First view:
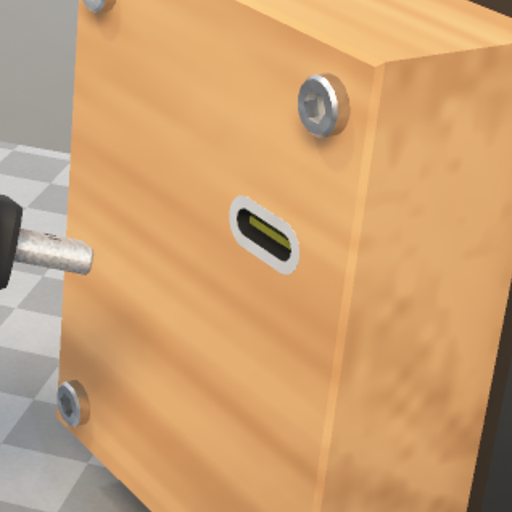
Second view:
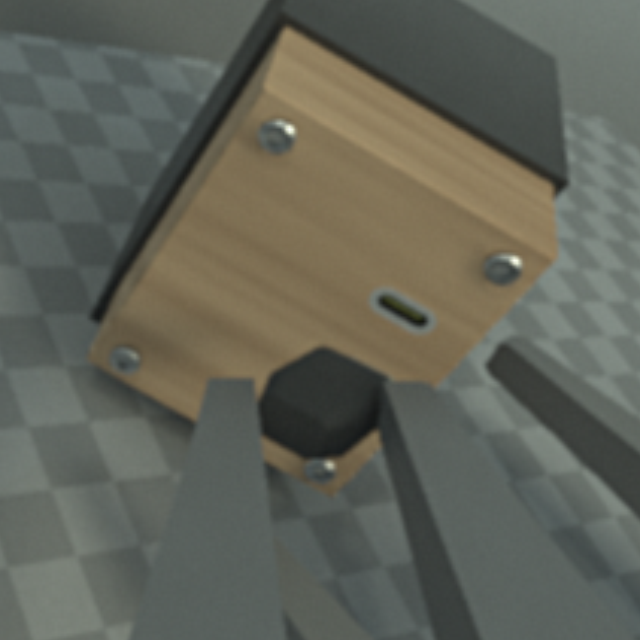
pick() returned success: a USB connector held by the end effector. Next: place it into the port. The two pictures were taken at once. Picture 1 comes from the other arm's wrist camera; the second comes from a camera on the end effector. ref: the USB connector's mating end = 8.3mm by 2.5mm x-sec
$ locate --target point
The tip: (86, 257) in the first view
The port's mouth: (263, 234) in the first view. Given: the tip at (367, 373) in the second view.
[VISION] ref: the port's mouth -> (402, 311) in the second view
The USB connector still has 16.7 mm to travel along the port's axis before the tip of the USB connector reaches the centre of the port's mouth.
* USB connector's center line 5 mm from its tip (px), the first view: (31, 247)
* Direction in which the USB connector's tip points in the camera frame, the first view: [0.96, 0.19, 0.22]
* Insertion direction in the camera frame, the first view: [0.84, -0.17, 0.52]
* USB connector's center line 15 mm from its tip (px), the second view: (326, 400)
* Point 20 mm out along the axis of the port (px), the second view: (393, 398)
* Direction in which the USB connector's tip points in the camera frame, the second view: [0.49, -0.10, 0.87]
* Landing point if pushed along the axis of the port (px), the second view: (377, 301)
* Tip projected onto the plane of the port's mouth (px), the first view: (238, 226)
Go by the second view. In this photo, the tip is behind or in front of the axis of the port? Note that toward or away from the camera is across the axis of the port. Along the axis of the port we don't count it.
In front
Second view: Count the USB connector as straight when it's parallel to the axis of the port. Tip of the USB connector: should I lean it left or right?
Left.
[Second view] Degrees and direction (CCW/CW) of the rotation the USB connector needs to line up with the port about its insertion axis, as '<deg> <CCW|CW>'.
17 CW
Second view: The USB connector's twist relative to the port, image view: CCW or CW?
CCW
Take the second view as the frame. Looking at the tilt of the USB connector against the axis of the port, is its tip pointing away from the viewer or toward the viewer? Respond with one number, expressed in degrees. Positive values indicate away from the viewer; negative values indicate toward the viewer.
23
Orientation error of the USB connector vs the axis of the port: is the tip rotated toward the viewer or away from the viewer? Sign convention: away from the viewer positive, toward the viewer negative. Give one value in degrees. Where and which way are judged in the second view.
23
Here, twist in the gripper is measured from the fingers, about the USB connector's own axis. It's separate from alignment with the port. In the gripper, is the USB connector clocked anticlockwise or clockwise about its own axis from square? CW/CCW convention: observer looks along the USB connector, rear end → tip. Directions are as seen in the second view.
Clockwise
